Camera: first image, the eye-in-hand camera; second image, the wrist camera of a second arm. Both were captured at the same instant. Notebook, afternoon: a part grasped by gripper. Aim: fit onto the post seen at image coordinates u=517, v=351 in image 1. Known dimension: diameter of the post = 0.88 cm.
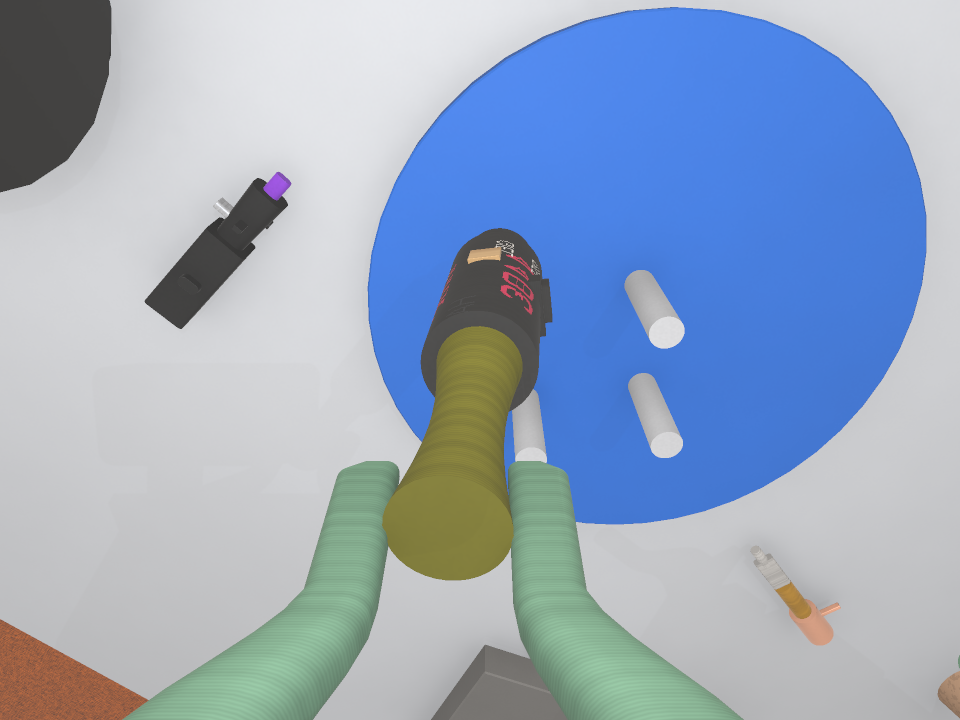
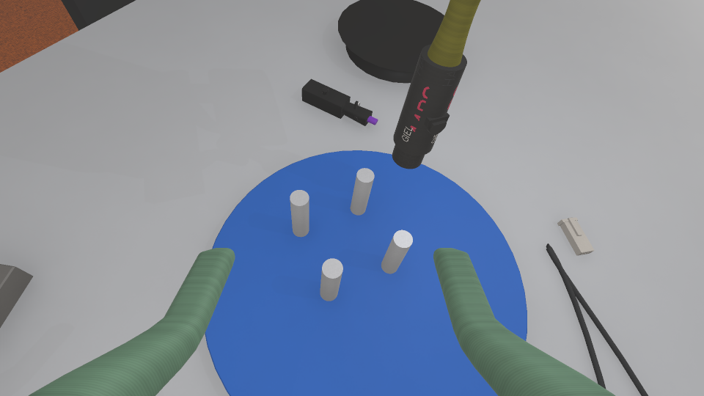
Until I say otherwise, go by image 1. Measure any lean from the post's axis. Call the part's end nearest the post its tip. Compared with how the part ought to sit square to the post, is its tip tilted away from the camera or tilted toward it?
Away from the camera

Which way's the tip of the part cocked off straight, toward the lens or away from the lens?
Away

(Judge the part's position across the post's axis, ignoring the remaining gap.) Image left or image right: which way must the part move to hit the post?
Image right

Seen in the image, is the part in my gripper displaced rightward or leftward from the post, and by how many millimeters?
Leftward, 3 mm

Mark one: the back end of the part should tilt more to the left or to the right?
right

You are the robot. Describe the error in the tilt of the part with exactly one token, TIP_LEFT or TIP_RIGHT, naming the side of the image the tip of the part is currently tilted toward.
TIP_RIGHT

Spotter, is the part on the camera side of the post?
Yes
